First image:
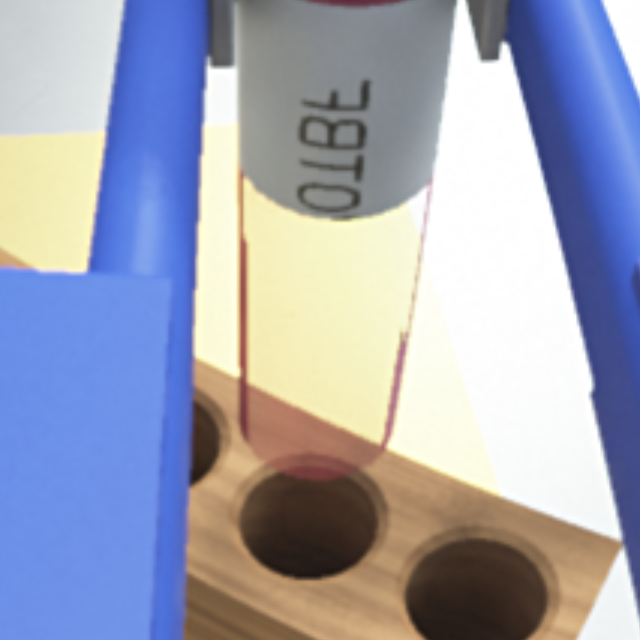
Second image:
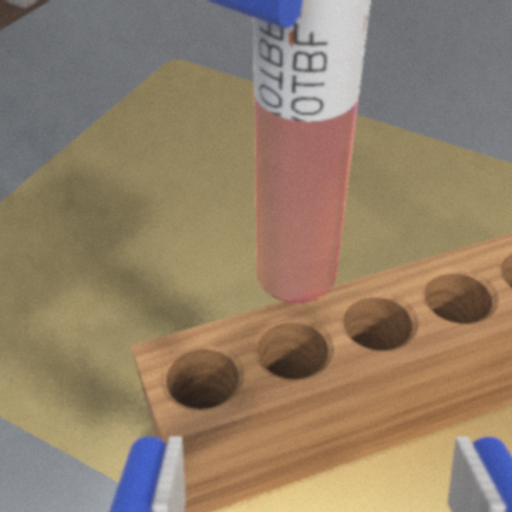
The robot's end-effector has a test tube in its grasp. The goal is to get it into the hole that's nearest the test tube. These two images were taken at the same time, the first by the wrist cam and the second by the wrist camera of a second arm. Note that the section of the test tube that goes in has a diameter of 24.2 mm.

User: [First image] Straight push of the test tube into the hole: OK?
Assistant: Yes. It's lined up and straight, so guide it straight in.
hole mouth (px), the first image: (308, 517)
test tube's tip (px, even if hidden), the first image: (317, 418)
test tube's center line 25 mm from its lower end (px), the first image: (324, 328)
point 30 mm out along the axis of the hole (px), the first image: (315, 437)
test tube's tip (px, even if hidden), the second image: (296, 274)
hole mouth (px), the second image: (293, 346)
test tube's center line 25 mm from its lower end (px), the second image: (299, 212)
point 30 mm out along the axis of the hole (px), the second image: (295, 288)
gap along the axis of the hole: 36.2 mm
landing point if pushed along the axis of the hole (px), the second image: (292, 346)
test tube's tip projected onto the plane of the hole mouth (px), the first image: (309, 517)
